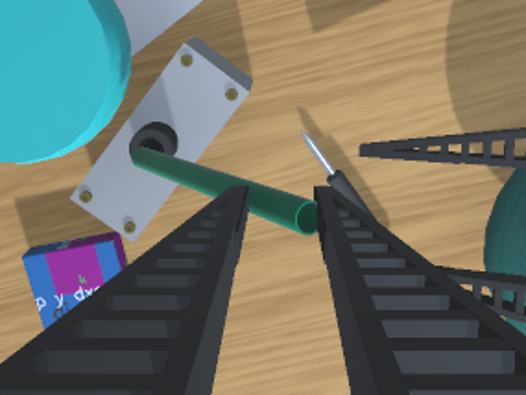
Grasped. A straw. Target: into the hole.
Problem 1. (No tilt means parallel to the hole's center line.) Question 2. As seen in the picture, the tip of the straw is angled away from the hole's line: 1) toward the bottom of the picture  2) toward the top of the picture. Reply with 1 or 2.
1

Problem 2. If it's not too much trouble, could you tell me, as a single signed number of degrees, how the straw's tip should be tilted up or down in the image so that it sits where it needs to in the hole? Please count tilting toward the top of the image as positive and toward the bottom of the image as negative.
+6°

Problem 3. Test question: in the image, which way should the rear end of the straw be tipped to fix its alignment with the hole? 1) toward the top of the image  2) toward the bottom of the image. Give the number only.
2

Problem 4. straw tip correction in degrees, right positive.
31

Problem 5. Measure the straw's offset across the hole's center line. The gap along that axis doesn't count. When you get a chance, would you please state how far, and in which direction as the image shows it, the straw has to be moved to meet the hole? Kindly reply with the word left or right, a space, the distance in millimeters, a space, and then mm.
right 2 mm

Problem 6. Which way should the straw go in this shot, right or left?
It should go right.
